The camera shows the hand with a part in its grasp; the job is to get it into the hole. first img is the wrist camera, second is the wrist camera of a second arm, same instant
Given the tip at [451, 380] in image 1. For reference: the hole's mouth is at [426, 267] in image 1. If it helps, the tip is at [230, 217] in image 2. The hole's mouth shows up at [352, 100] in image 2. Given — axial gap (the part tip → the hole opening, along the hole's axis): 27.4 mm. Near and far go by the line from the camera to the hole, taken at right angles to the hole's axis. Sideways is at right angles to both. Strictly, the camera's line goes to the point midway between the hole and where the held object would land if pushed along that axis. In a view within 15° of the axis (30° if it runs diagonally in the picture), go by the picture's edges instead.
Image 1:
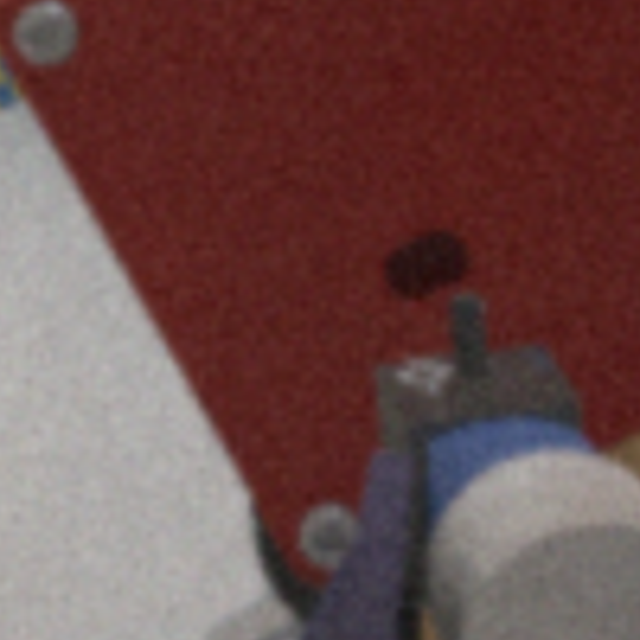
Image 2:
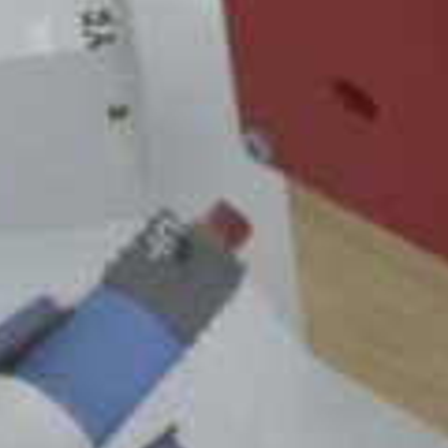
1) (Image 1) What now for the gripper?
Swing the part's tail end 8.0° to the left and 3.9° further from the camera, pivoting on its tip. Twist it 22.5° anticlockwise, as seen from its tail end. Shift the part 1.7 mm to the left. Then guide it straight in.
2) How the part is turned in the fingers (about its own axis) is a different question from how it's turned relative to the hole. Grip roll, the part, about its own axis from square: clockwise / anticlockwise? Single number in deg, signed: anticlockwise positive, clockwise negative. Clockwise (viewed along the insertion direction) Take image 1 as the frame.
+7.3
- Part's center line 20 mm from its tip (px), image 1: [494, 463]
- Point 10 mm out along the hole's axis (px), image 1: [427, 304]
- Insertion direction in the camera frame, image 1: [0.03, -0.14, 0.99]
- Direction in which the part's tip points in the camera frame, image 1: [-0.10, -0.06, 0.99]
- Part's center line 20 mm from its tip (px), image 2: [143, 314]
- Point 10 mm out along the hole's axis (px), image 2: [307, 138]
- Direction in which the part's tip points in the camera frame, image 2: [0.51, -0.56, 0.65]
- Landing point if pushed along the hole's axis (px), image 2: [360, 108]
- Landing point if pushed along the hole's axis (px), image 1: [443, 268]
